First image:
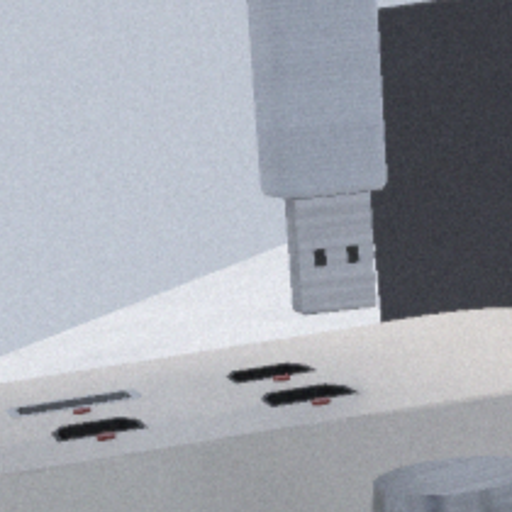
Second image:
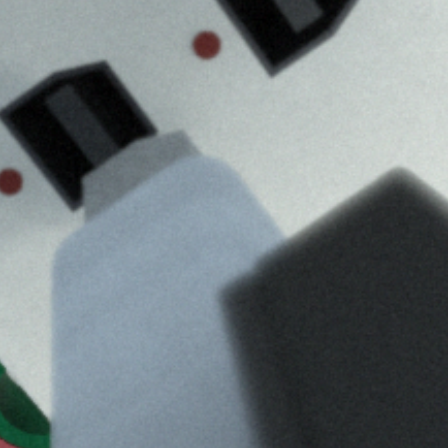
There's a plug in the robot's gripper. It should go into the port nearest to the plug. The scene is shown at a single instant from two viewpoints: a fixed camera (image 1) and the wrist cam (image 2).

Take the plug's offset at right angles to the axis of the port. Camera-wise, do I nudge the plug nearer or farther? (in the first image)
nearer
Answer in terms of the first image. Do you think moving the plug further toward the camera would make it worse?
No
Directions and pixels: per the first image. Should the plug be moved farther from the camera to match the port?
No
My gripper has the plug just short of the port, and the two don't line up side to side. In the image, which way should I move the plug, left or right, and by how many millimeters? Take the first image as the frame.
Left, 3.6 mm
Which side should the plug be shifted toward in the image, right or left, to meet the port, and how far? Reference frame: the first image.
Left, 3.6 mm
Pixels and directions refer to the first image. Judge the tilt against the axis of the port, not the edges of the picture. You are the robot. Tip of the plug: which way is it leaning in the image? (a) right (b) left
b
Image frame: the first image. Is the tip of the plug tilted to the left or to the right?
The tip is tilted to the left.
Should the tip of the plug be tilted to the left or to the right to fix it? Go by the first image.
The tip should be tilted to the right.
